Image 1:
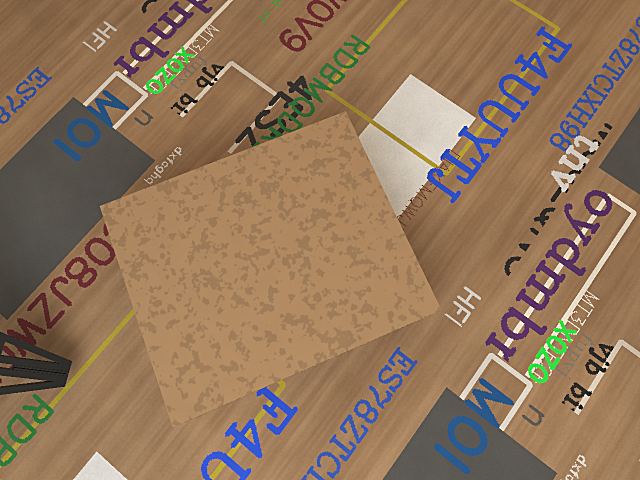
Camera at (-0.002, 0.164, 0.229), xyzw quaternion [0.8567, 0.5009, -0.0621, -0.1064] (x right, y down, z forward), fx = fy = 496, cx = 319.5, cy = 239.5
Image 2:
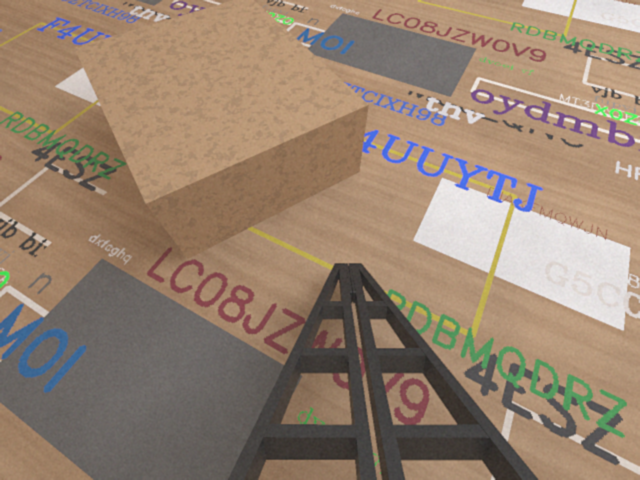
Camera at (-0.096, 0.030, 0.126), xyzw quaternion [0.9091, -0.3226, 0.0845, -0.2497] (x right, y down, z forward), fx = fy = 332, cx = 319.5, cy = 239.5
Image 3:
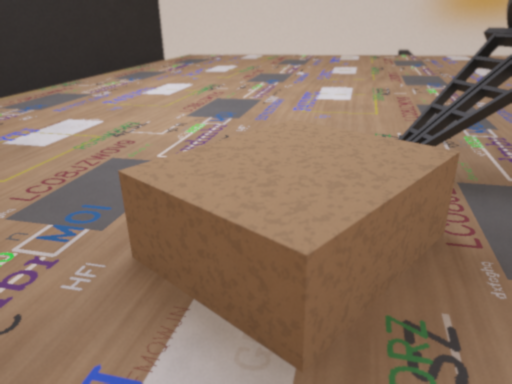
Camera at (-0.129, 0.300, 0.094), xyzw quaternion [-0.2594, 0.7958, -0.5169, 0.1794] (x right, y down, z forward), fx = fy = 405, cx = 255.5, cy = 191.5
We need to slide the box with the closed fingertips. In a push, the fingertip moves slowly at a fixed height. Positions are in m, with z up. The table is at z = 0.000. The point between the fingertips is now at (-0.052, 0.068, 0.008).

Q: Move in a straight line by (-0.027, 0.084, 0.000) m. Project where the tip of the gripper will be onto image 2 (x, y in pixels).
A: (186, 174)

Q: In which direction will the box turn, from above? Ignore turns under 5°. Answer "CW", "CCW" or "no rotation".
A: CW
